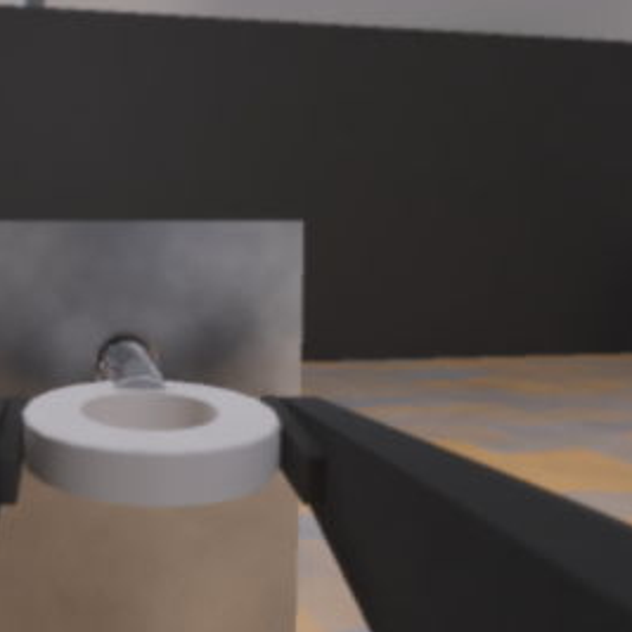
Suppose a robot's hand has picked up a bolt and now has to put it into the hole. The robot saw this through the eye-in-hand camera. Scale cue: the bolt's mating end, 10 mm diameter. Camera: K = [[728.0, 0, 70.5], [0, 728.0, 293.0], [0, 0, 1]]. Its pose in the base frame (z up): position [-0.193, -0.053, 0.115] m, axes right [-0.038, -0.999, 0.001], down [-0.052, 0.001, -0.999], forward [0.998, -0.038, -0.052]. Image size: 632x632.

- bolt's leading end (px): (126, 367)
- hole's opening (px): (125, 363)
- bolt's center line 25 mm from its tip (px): (139, 406)
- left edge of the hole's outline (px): (96, 363)
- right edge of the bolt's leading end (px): (153, 367)
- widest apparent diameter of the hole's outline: 58 px
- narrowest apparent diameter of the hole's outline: 57 px
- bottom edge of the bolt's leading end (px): (126, 394)
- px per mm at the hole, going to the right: 5.4
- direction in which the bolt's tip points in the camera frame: [0.00, -0.12, 0.99]
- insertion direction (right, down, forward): [0.02, -0.05, 1.00]
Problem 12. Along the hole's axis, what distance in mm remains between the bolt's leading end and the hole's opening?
Can't tell exactly from nearly end-on: probably 0 to 8 mm. A side view would help.
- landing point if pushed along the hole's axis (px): (125, 363)
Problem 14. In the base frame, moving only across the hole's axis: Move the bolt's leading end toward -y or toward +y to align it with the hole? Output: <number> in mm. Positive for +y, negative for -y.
-0.1
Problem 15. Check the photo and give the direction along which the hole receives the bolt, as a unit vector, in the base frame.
[1.00, -0.06, 0.00]
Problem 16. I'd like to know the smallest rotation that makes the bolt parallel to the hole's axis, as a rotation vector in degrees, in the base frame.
[0, 4, -1]
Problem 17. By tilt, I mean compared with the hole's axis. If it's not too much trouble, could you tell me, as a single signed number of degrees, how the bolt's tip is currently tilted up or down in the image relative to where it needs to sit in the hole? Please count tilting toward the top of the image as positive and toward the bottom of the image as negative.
+4°
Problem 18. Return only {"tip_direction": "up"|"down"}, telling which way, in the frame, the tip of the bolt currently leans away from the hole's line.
{"tip_direction": "up"}
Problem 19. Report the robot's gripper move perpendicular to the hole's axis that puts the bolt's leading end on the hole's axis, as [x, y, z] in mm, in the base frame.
[0.0, -0.1, 0.0]
